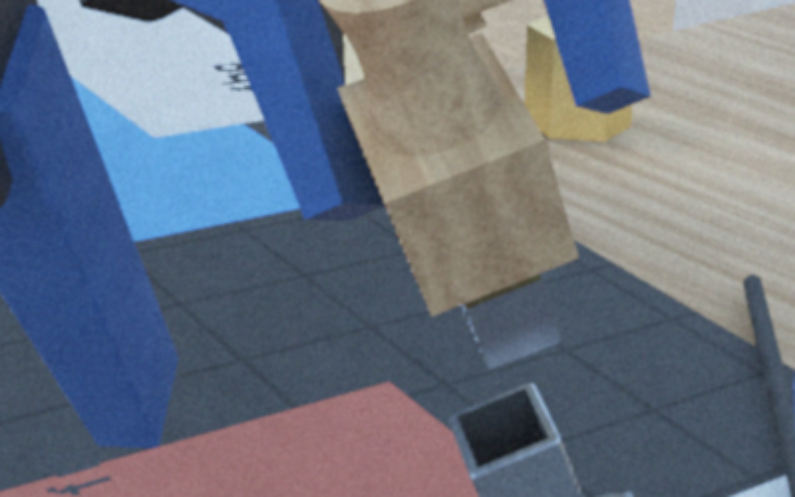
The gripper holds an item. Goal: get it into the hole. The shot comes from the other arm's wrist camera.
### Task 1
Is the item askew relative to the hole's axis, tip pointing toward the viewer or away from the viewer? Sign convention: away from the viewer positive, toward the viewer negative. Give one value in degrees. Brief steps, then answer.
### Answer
If it were straight, the item would be seen about 61° from end-on
It's seen about 50° from end-on
Its rear end leans 61 - 50 = 11° toward the viewer, so its tip points away from the viewer
Answer: 11
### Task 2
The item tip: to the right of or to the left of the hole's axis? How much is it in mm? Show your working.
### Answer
Tip at (510, 326), hole at (502, 427)
Gap along the axis ≈ 12.9 mm
Pushed straight in, it lands at (542, 407)
Its miss has a component of 44.6 px to the right
Scale that way ≈ 7.58 px/mm
Offset = 44.6 / 7.58 = 5.9 mm
Answer: 5.9 mm right
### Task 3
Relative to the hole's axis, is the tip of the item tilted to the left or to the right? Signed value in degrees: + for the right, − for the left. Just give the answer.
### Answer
-1
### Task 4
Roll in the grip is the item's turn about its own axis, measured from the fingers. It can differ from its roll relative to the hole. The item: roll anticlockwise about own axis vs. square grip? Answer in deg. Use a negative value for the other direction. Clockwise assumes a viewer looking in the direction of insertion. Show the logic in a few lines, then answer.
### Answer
Across its tip, its midline runs from (477, 340) to (544, 313)
Square in the fingers, that would run from (476, 331) to (545, 322)
So it's rolled about 22° anticlockwise
Answer: 22
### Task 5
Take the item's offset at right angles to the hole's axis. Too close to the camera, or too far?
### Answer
Too far.
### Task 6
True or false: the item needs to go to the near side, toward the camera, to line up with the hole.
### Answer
True
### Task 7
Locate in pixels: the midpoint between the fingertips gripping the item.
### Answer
(474, 159)
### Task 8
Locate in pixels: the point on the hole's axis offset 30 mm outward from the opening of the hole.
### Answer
(419, 228)
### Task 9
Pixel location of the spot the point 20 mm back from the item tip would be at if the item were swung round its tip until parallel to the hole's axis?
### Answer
(456, 185)
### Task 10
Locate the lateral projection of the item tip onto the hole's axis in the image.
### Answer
(468, 346)
